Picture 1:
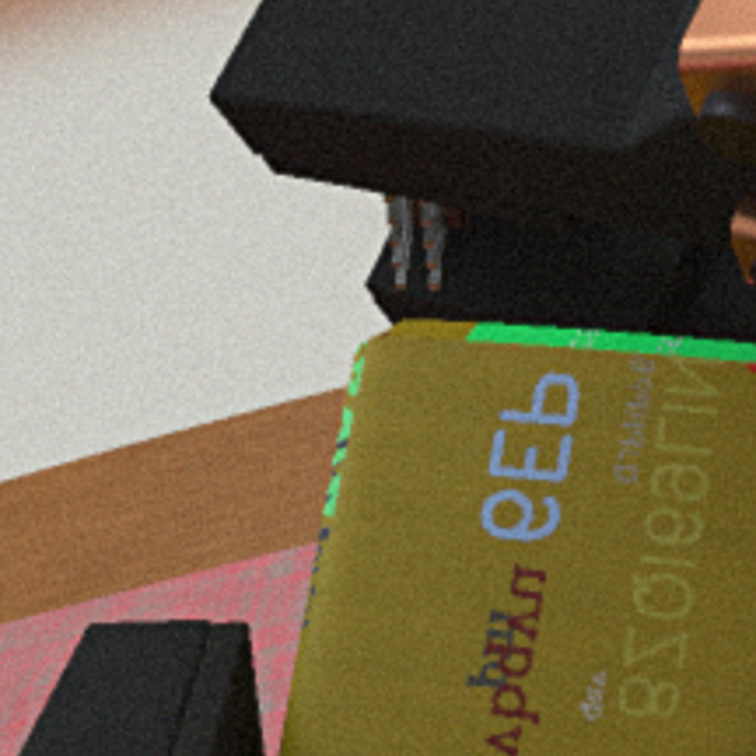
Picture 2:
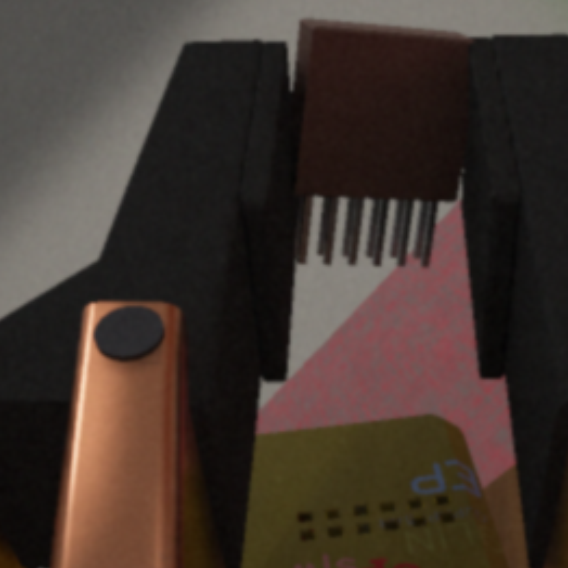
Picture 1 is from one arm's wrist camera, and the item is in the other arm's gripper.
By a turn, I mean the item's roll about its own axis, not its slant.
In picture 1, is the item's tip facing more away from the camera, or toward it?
Toward

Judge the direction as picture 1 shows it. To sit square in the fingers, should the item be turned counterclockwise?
Yes

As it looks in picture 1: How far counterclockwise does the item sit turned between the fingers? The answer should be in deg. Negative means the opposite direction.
-16
